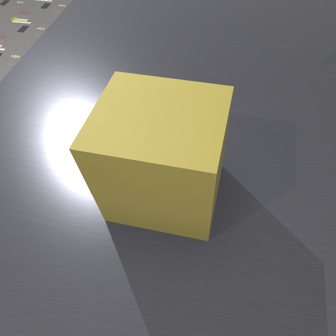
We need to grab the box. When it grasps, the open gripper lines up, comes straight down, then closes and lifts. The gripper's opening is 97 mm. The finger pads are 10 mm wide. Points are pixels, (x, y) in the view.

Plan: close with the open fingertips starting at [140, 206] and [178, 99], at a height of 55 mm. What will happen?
It's held firmly, and lifts cleanly.
